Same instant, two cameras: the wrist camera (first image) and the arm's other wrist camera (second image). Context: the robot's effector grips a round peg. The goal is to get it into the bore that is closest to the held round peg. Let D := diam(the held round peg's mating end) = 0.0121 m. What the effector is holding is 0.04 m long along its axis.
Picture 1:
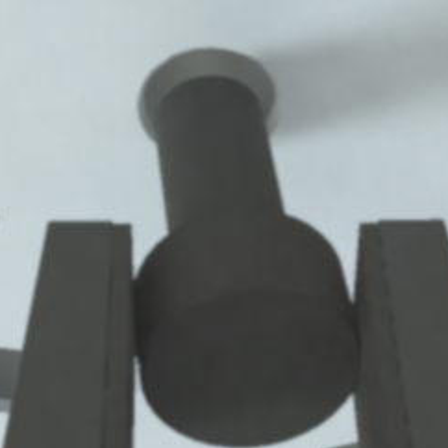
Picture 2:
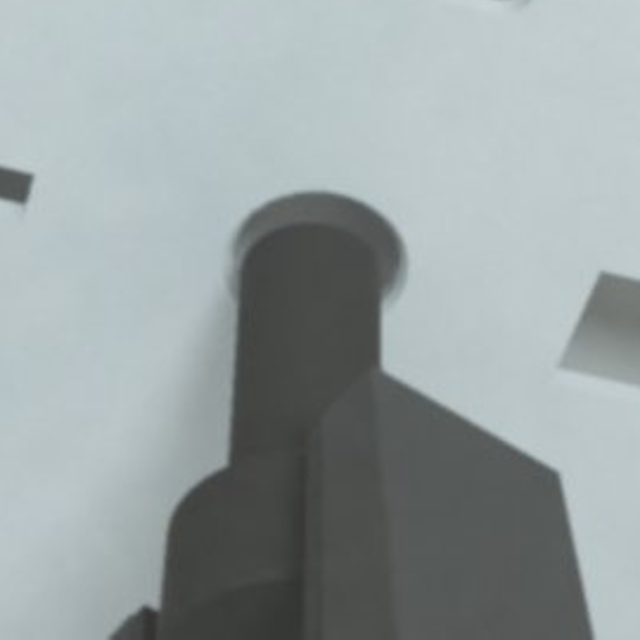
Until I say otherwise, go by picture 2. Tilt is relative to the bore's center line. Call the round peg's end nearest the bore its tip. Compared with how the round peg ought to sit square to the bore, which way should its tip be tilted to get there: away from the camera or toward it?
Away from the camera
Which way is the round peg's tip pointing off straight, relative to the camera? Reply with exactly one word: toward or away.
toward
